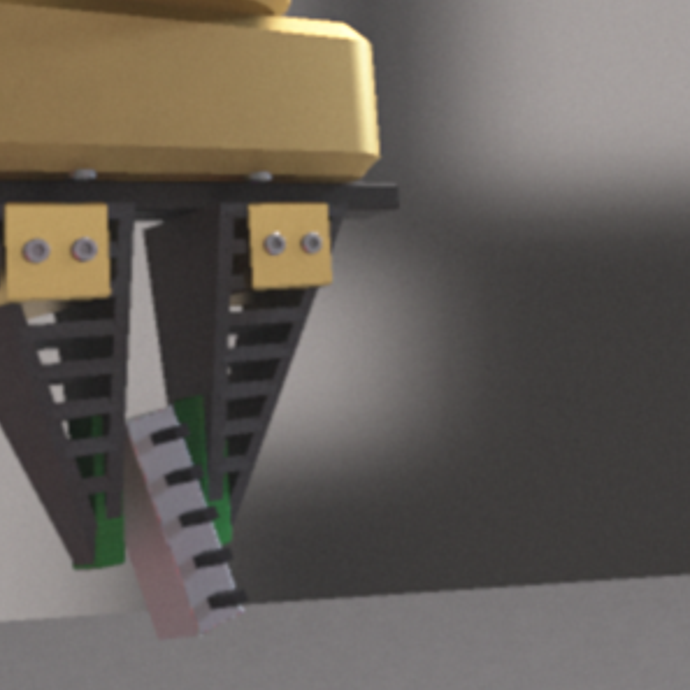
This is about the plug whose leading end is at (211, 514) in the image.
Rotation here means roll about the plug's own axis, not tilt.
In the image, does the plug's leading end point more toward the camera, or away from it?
Toward
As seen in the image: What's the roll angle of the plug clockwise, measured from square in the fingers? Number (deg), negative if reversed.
-15
